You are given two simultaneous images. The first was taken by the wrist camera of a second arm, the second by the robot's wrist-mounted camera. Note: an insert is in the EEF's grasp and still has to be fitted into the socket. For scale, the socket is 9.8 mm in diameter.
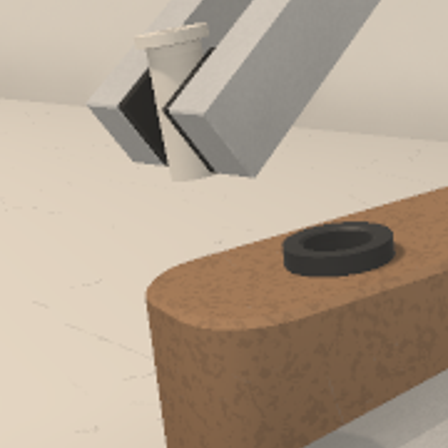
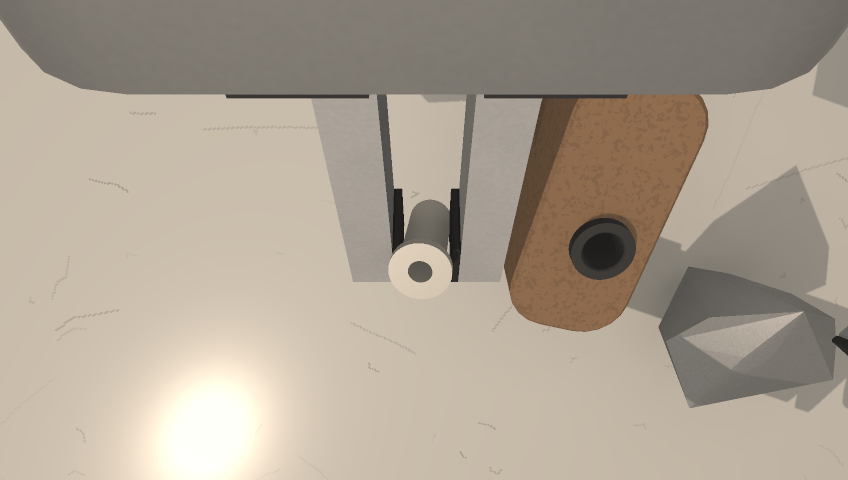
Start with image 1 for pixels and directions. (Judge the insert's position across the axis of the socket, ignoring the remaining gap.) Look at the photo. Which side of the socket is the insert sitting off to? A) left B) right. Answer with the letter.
A
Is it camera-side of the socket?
No.
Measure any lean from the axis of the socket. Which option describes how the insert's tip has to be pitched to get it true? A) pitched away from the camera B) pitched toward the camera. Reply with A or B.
A
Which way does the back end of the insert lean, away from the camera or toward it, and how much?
Away from the camera, 4 degrees.
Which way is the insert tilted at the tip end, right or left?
Right
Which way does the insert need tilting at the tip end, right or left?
Left
